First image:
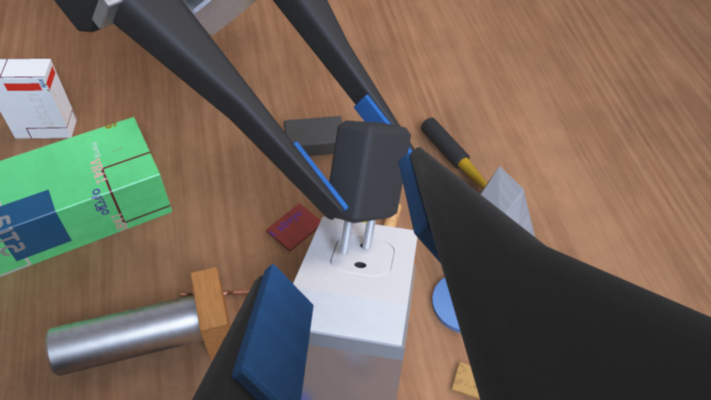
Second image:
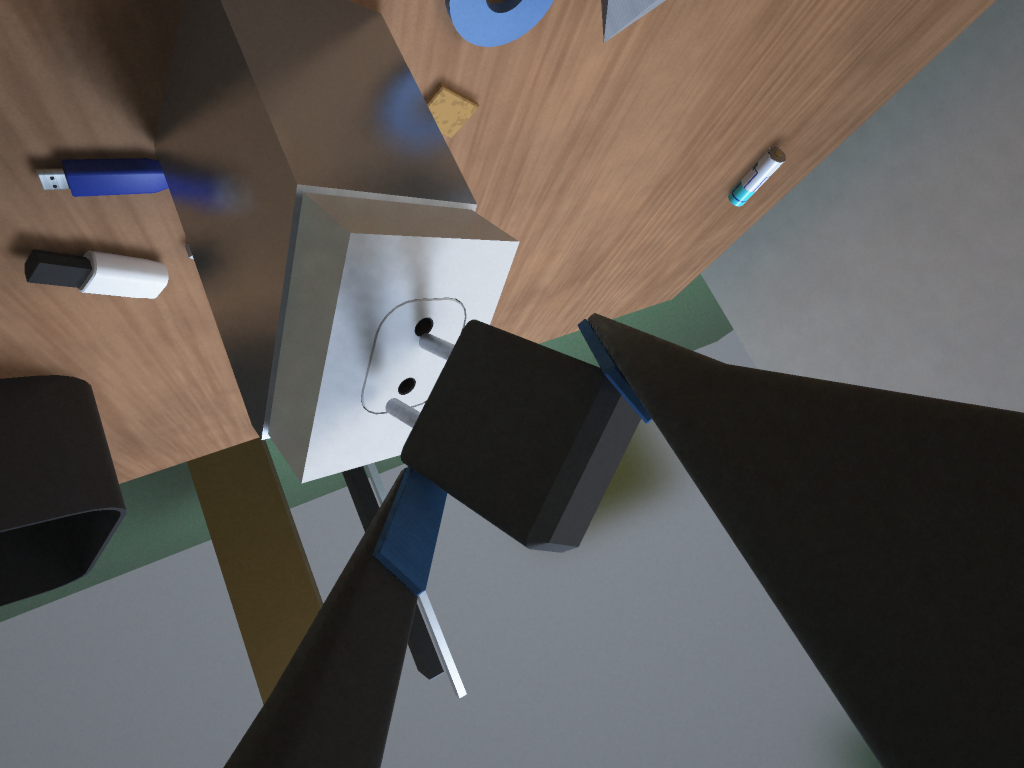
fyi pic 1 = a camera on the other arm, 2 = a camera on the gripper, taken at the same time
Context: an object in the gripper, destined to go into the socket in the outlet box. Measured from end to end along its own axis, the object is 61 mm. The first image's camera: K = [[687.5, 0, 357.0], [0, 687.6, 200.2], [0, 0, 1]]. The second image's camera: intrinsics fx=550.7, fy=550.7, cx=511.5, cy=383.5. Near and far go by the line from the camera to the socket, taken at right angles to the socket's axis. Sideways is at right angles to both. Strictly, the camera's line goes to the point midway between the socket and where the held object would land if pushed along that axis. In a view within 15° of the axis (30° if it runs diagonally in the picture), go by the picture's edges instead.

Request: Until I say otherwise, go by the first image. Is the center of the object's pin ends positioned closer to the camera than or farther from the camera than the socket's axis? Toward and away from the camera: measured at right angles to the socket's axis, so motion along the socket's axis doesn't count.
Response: closer

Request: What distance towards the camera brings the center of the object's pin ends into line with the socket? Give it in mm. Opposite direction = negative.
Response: -2.0

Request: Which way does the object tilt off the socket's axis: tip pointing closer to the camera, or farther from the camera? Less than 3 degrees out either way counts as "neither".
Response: closer

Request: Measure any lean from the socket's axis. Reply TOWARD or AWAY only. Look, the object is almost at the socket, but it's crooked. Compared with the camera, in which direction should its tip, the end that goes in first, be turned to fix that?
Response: AWAY

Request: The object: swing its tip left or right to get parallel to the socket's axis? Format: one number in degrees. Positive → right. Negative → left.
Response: 3

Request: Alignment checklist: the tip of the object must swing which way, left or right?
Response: right

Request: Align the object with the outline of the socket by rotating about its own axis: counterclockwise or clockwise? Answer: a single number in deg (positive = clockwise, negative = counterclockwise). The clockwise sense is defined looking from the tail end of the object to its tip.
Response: -28

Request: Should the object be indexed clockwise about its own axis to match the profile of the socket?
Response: no

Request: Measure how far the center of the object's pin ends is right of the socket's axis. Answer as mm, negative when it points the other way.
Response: -3.9

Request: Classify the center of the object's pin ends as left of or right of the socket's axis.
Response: left
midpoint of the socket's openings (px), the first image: [363, 255]
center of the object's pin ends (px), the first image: [355, 251]
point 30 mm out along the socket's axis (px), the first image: [369, 198]
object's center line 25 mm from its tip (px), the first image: [363, 200]
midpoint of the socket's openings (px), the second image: [415, 357]
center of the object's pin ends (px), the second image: [407, 372]
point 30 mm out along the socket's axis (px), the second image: [484, 425]
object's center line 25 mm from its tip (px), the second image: [473, 407]
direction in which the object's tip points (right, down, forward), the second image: [-0.73, -0.34, 0.59]
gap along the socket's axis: 2.9 mm
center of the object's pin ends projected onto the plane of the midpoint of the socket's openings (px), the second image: [401, 366]
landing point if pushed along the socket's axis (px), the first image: [354, 256]
